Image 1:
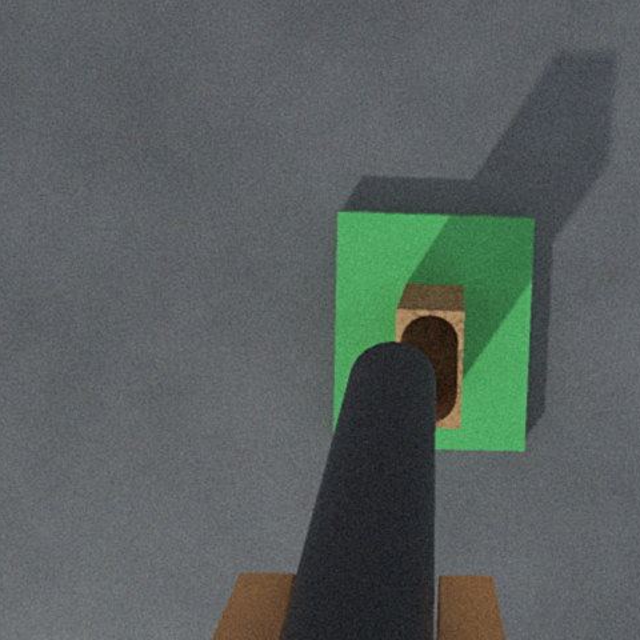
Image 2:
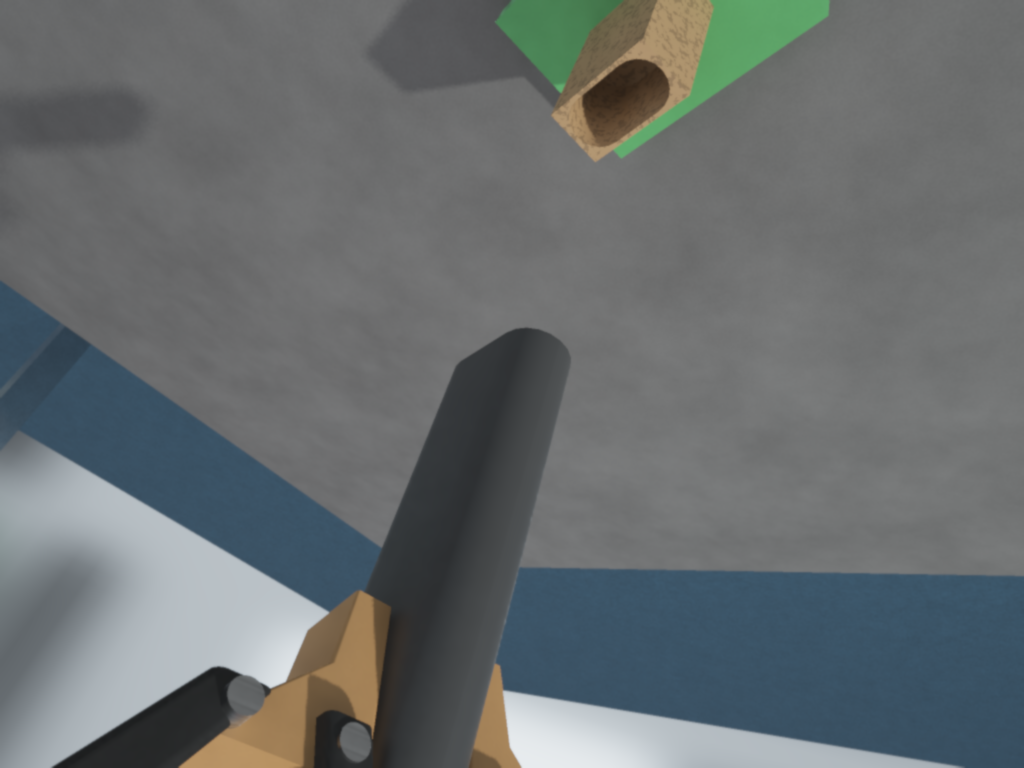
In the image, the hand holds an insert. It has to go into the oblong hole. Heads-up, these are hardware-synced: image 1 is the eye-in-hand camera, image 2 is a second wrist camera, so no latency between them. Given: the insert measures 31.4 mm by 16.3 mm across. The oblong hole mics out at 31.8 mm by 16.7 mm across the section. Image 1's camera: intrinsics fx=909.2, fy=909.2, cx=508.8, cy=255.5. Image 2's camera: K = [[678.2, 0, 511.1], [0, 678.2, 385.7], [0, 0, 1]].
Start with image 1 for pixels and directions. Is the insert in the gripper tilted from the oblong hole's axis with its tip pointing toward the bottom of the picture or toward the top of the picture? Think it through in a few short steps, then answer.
Tip at [391, 419]
50 mm back along its center line: [373, 568]
If it were straight, that would be at [365, 530]
The difference has a component of 39.6 px toward the bottom of the picture
At about 7.02 px/mm, that's 39.6 / 7.02 = 5.6 mm
Its back end leans asin(5.6 / 50) = 6° that way, so its tip points toward the top of the picture
Answer: up

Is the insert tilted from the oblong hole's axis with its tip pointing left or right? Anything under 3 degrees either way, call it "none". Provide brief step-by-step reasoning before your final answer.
Tip at [391, 419]
50 mm back along its center line: [373, 568]
If it were straight, that would be at [365, 530]
The difference has a component of 6.5 px right
At about 7.41 px/mm, that's 6.5 / 7.41 = 0.9 mm
Its back end leans asin(0.9 / 50) = 1° that way, so its tip points left
Answer: none

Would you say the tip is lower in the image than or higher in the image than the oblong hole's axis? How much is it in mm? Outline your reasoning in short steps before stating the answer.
Tip at [391, 419], oblong hole at [428, 369]
Gap along the axis ≈ 86.8 mm
Pushed straight in, it lands at [413, 328]
Its miss has a component of 41.0 px toward the top of the picture
Scale that way ≈ 3.44 px/mm
Offset = 41.0 / 3.44 = 11.9 mm
Answer: higher, 11.9 mm

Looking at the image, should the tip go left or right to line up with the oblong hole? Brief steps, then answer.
Tip at [391, 419], oblong hole at [428, 369]
Gap along the axis ≈ 86.8 mm
Pushed straight in, it lands at [413, 328]
Its miss has a component of 15.2 px left
Scale that way ≈ 3.52 px/mm
Offset = 15.2 / 3.52 = 4.3 mm
Answer: right

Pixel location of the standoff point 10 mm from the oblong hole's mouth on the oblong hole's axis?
[427, 378]

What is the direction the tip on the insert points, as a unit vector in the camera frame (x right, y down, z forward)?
[-0.08, -0.23, 0.97]

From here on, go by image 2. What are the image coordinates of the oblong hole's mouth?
[617, 105]

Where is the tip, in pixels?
[509, 369]

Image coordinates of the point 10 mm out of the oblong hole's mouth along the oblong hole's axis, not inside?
[609, 126]

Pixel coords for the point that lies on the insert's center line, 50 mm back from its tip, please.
[441, 575]

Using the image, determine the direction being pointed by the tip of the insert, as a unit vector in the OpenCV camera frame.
[0.24, -0.73, 0.64]

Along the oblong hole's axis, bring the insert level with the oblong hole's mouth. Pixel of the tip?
[597, 140]
